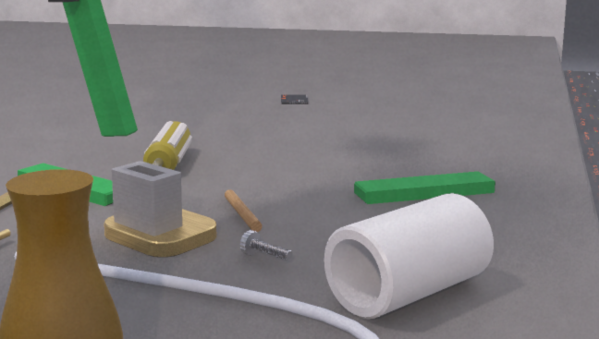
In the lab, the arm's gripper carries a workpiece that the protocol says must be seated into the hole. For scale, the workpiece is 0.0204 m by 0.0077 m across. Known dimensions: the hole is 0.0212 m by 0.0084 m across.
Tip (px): [120, 134]
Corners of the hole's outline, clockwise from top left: [126, 168], [138, 165], [166, 172], [153, 176]

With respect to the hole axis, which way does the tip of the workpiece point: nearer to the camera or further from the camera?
Nearer

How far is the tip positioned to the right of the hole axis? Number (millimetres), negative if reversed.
-12.2

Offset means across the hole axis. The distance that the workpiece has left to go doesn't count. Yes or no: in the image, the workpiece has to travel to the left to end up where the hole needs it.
No
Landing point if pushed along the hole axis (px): [121, 172]

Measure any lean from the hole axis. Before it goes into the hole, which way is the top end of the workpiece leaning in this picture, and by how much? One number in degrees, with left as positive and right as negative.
13°

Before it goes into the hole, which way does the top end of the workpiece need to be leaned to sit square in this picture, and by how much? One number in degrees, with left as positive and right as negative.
-13°

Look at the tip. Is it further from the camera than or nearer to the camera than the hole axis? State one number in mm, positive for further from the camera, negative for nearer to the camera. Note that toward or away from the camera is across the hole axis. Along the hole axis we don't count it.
-0.6
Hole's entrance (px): [145, 170]
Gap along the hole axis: 19.8 mm
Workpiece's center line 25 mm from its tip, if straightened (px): [117, 85]

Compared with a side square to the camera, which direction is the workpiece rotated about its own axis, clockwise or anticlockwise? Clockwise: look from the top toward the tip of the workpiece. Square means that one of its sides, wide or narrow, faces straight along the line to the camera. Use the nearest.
Anticlockwise
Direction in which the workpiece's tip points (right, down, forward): [0.24, 0.95, 0.21]
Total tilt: 14°
